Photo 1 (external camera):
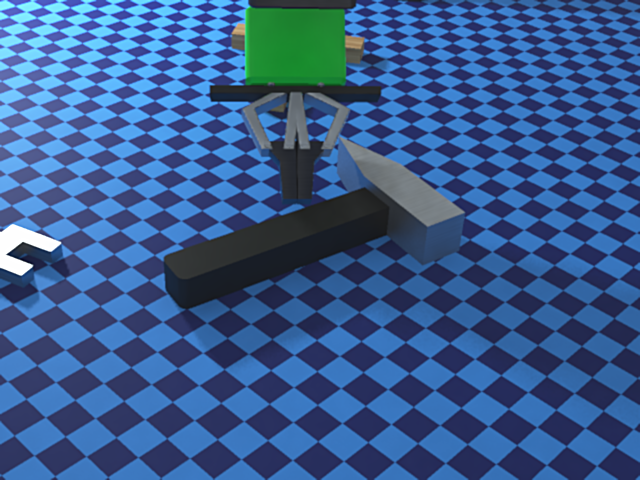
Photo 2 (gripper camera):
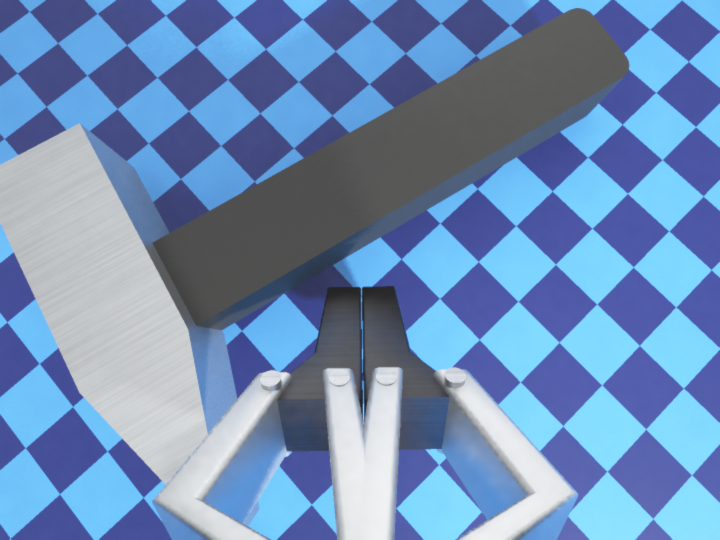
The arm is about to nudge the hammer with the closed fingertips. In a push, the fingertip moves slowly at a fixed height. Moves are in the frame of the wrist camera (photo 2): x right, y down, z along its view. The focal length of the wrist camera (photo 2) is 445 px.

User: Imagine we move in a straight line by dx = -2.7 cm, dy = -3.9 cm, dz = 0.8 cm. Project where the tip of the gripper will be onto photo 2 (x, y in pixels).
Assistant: (277, 186)

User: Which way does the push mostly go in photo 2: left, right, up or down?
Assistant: up

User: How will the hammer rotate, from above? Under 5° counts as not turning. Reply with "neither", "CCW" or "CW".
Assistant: CCW

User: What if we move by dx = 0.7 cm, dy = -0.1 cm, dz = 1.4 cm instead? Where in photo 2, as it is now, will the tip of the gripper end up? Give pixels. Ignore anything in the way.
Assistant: (381, 304)

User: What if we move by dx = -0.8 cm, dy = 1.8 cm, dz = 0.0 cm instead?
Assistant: (335, 371)

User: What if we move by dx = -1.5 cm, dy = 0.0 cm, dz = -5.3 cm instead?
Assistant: (281, 338)

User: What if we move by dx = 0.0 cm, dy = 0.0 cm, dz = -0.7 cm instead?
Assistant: (361, 313)

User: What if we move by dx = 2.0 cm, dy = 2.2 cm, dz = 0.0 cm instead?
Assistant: (428, 385)

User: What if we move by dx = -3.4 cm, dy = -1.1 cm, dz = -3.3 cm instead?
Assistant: (214, 277)
